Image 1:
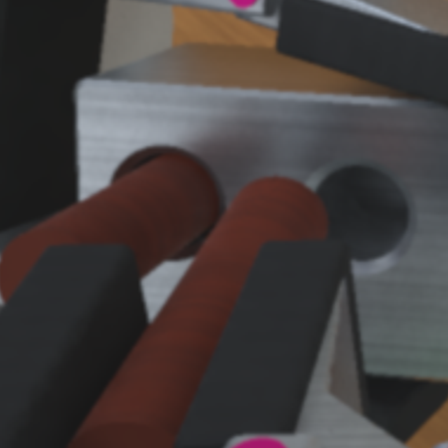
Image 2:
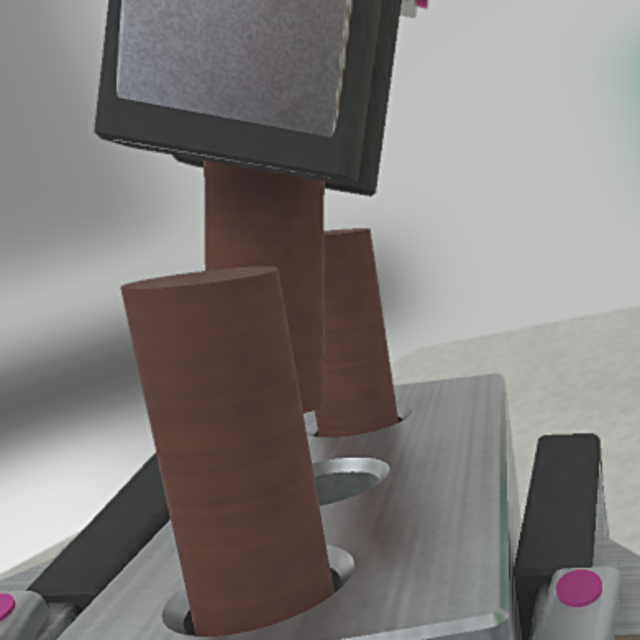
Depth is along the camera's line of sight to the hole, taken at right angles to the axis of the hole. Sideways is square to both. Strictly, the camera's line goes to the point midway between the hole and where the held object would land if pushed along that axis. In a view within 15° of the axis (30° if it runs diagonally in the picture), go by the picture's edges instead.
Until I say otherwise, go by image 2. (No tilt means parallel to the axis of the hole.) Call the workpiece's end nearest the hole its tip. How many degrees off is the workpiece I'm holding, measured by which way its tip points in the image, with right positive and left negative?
-9°
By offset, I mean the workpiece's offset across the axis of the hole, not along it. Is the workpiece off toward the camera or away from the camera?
toward the camera
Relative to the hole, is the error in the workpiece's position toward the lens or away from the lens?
Toward the lens
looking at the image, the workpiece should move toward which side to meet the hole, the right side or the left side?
the right side
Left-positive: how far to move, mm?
-4 mm
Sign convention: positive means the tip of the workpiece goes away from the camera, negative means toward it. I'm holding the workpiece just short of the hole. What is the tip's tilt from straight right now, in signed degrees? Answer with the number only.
-3
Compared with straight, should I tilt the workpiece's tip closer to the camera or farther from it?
Farther from the camera.
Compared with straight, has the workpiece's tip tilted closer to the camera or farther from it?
Closer to the camera.
